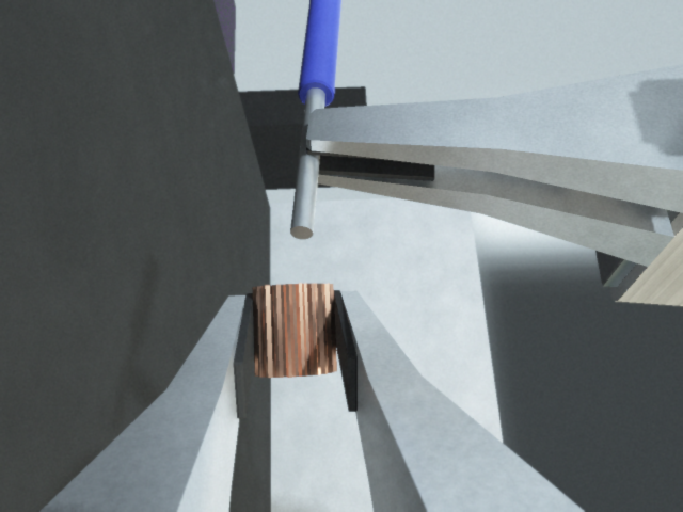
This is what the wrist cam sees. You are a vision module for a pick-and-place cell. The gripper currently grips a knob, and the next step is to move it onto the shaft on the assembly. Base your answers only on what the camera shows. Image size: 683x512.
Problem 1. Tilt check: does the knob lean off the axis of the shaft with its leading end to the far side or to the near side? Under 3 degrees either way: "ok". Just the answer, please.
Near side
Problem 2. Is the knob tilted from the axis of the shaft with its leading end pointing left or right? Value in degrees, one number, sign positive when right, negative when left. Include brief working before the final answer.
Leading end at [293, 286]
20 mm back along its center line: [295, 364]
If it were straight, that would be at [285, 358]
The difference has a component of 11.4 px right
At about 4.03 px/mm, that's 11.4 / 4.03 = 2.8 mm
Its back end leans asin(2.8 / 20) = 8° that way, so its leading end points left
=> -8
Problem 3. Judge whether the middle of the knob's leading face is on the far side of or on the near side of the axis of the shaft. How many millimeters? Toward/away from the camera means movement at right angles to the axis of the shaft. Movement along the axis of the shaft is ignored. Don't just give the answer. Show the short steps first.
Leading end at [293, 286], shaft at [301, 232]
Gap along the axis ≈ 15.8 mm
Pushed straight on, it lands at [298, 236]
Its miss has a component of 3.6 px to the far side
Scale that way ≈ 2.06 px/mm
Offset = 3.6 / 2.06 = 1.7 mm
=> 1.7 mm to the far side
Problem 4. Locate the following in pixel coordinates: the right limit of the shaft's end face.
[313, 234]
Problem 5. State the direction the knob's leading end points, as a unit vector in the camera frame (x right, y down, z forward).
[-0.05, -0.99, 0.11]
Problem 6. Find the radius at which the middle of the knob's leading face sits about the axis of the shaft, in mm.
1.9
